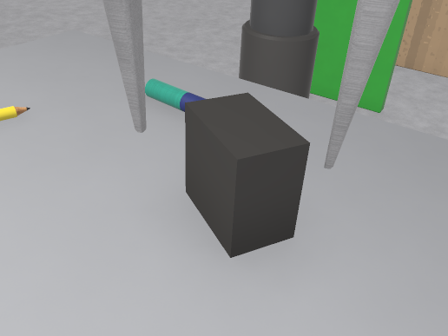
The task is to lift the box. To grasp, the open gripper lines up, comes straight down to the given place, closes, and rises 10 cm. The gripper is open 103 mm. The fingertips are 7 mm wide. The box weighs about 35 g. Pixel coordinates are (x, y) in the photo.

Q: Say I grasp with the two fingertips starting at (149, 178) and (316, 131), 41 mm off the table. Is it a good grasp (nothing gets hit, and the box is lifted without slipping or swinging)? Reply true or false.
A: true
